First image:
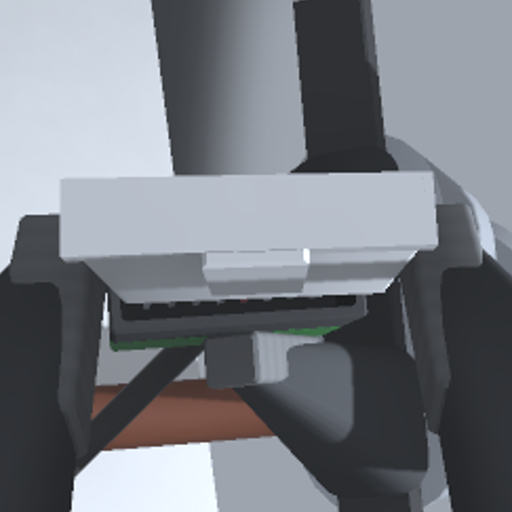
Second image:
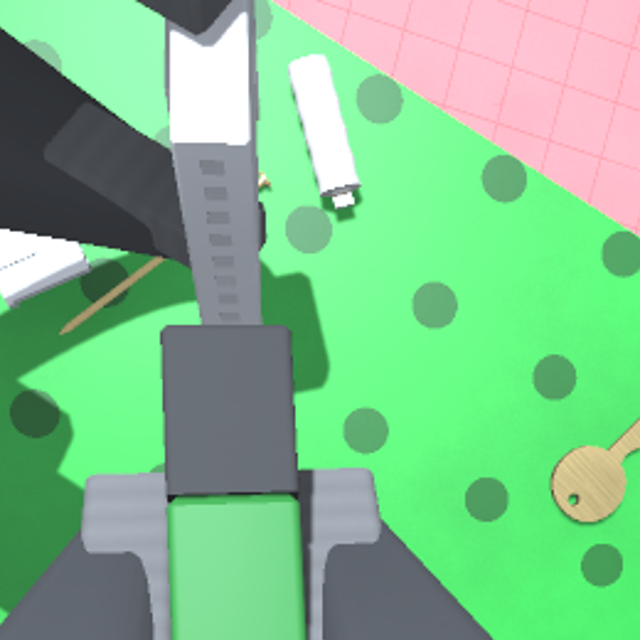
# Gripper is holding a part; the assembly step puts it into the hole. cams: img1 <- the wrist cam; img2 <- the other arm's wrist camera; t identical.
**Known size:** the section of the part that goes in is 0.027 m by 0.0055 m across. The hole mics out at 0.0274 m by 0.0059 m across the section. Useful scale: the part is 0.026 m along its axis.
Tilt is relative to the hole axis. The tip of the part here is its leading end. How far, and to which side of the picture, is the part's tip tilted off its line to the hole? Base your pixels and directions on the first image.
9° to the right

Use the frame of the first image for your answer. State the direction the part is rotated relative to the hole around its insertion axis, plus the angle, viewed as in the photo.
clockwise, 2°

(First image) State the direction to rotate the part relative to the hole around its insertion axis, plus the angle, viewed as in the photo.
counterclockwise, 2°

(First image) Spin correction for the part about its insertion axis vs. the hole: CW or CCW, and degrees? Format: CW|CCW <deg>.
CCW 2
